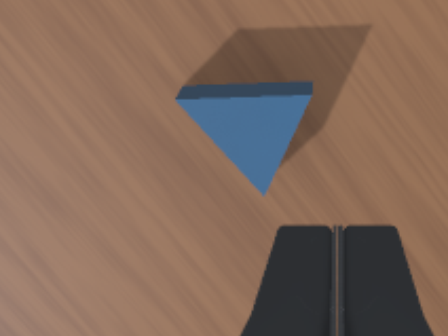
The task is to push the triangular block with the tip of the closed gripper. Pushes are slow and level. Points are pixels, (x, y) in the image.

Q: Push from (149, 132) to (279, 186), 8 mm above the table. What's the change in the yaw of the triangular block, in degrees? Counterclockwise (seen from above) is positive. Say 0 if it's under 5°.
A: 22
